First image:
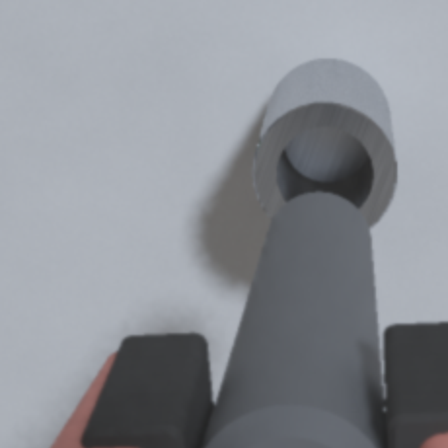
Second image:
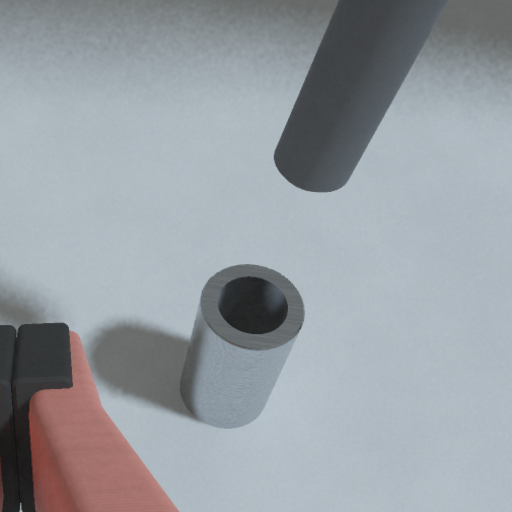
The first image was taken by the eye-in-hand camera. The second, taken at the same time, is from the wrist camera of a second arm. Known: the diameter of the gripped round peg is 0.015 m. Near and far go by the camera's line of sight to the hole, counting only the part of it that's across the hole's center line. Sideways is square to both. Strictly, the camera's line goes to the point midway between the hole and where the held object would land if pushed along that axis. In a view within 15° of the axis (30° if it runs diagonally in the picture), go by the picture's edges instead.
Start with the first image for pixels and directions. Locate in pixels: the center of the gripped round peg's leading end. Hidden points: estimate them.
x=319, y=242

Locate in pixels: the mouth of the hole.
x=325, y=175

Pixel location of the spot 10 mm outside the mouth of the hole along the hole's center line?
x=324, y=190

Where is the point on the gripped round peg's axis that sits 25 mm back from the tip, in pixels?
x=314, y=283

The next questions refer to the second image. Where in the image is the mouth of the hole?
x=252, y=304

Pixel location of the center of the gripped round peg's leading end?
x=308, y=170

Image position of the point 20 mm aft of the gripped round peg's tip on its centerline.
x=350, y=85

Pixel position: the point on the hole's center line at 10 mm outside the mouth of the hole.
x=261, y=280

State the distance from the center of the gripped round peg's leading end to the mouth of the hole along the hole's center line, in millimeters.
44.9 mm

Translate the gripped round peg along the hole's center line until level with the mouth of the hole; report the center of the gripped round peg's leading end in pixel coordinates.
x=260, y=303

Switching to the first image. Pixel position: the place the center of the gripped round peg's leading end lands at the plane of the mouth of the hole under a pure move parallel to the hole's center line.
x=324, y=163

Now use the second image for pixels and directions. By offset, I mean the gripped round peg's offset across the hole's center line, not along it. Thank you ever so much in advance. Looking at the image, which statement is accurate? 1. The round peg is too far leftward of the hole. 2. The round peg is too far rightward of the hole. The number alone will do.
2

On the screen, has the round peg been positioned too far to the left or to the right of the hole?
It has been positioned too far to the right.

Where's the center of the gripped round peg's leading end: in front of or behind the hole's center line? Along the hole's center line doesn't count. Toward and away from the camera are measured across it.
behind

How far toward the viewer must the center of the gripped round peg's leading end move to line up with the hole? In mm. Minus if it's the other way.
1.2

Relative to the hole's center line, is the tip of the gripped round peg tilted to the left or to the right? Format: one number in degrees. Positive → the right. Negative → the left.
-5

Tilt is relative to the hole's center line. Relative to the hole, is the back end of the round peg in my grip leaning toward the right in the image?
Yes

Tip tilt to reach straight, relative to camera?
3° away from the camera.

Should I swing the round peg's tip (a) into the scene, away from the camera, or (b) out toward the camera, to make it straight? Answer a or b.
a
